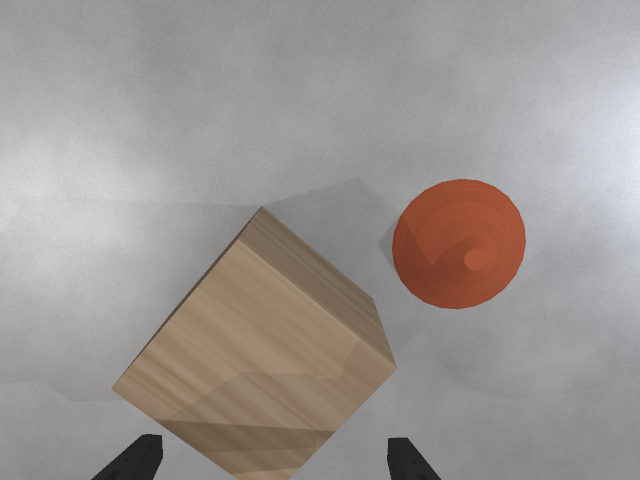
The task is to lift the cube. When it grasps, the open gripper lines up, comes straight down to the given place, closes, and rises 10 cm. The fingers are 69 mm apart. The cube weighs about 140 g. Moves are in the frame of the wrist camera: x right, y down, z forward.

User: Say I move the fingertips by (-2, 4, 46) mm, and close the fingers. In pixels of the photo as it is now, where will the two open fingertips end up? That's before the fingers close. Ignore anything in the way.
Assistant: (195, 406) and (365, 409)

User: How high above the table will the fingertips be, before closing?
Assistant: 18 mm

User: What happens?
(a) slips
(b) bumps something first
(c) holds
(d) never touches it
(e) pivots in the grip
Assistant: a

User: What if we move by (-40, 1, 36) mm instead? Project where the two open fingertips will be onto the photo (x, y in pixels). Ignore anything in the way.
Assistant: (91, 408) and (271, 410)

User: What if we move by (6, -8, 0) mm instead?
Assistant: (182, 421) and (407, 424)

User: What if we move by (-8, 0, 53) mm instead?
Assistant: (186, 391) and (351, 393)

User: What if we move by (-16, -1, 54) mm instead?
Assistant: (167, 389) and (331, 391)
